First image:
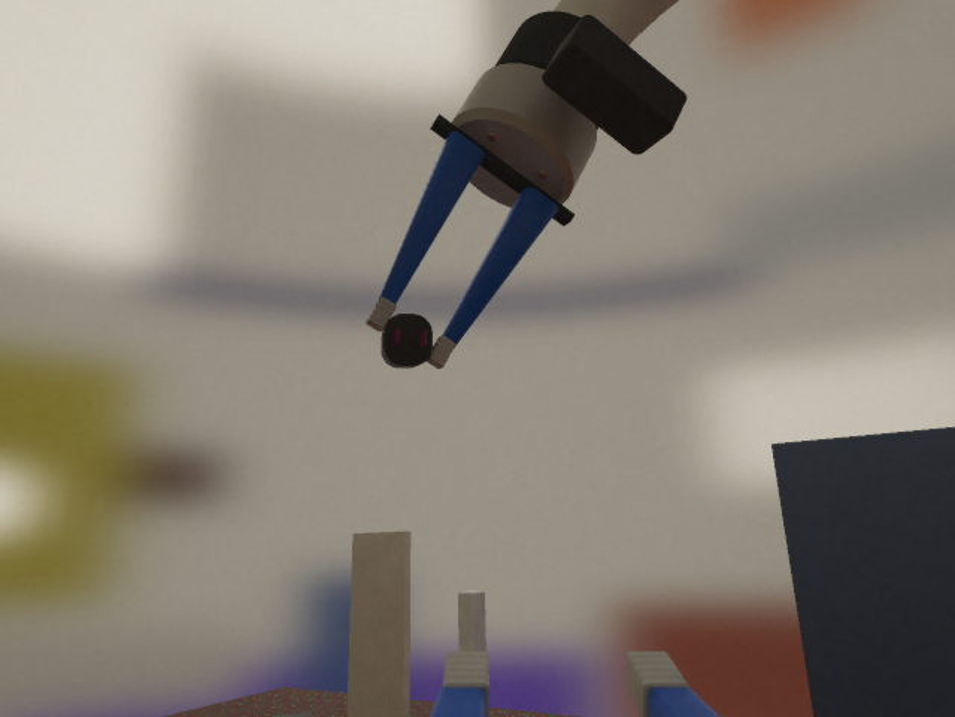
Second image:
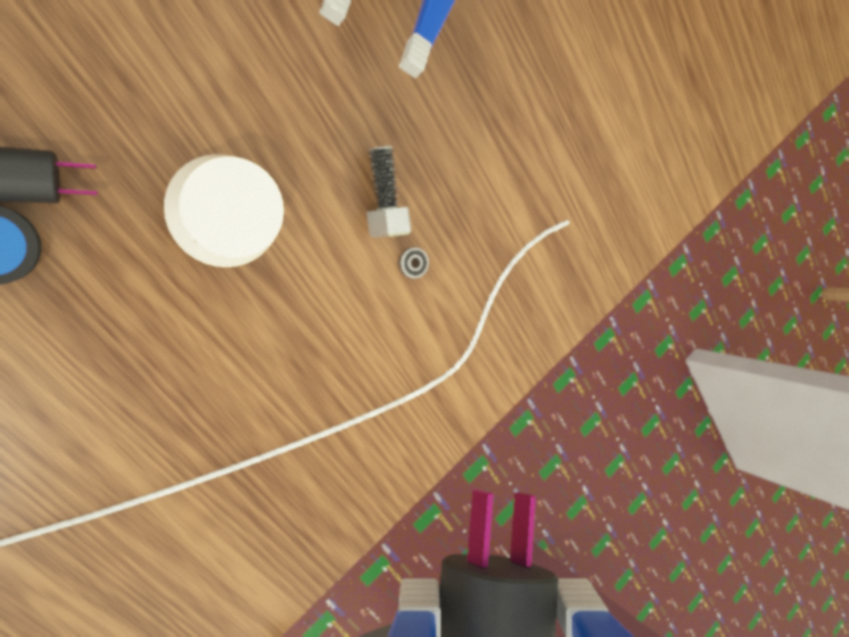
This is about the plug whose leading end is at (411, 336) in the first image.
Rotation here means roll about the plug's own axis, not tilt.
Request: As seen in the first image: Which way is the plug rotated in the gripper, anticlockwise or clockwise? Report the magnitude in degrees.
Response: 30° anticlockwise
